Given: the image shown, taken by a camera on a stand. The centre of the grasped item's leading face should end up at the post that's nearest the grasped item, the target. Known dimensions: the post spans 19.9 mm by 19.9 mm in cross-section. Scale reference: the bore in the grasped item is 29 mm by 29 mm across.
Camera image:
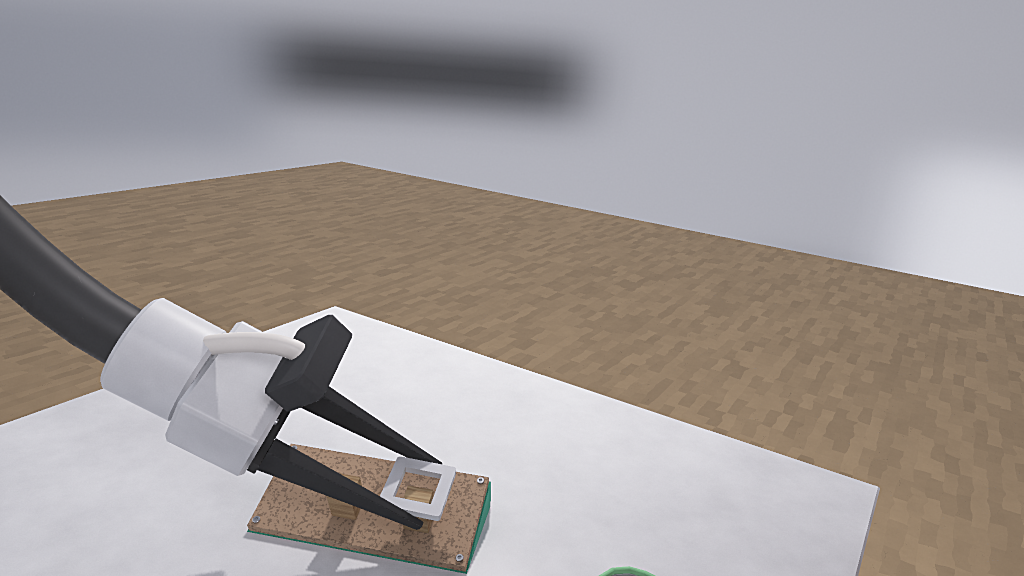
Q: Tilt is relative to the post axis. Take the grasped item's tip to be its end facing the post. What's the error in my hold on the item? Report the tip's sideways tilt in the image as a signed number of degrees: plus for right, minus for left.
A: -4°

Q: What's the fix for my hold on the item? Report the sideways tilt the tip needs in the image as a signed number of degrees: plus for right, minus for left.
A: 4°

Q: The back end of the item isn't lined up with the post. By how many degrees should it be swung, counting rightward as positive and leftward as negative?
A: -4°

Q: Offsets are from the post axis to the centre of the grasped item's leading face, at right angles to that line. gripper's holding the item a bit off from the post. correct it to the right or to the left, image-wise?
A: to the left

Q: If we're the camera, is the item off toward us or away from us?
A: away from us

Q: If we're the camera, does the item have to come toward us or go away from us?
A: toward us

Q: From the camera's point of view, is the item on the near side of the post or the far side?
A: The far side.

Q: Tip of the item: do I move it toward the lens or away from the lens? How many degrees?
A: Away from the lens, 5°
